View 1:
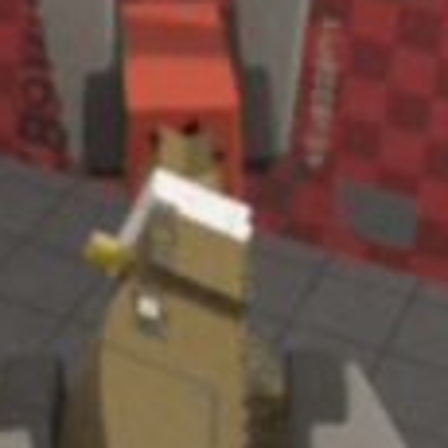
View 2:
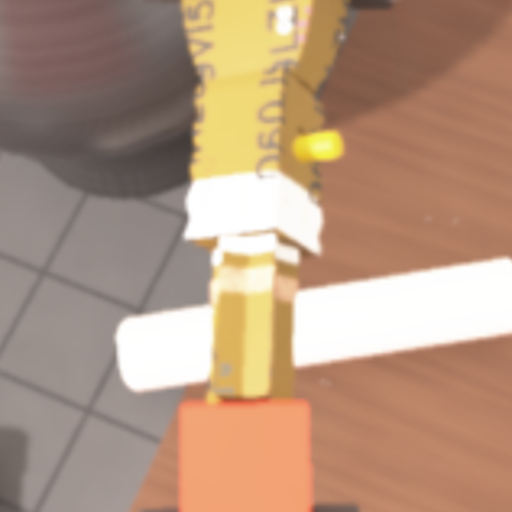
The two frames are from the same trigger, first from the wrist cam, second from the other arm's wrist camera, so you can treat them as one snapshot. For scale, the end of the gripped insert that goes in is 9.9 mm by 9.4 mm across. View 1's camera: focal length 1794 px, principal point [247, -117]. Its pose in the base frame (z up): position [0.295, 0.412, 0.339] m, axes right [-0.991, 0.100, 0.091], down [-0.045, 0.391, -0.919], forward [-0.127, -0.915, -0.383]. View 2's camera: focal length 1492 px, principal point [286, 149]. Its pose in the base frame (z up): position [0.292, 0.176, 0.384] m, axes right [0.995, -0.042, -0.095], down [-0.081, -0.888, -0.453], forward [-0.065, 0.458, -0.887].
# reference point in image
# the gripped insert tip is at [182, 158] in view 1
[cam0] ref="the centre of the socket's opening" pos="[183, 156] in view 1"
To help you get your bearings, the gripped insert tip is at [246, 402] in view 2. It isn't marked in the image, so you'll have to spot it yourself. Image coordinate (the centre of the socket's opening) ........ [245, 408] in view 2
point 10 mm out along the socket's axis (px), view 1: [187, 187]
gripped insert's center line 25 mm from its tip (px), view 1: [179, 262]
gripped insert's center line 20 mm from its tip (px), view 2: [255, 231]
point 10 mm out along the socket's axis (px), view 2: [244, 319]
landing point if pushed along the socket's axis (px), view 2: [247, 408]
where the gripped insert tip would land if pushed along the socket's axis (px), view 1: [182, 156]
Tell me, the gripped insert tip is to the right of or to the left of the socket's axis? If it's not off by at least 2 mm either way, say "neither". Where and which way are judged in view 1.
neither
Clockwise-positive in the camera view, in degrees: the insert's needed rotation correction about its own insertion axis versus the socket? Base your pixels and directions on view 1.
-27°
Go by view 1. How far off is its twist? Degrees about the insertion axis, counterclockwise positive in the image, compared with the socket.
-27
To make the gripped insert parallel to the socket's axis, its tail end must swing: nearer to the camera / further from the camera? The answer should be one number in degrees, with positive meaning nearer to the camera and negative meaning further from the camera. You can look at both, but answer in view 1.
5
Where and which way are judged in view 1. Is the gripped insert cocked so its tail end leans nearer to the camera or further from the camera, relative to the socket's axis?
further
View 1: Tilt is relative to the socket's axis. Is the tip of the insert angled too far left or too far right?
Too far right
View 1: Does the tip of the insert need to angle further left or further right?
Further left
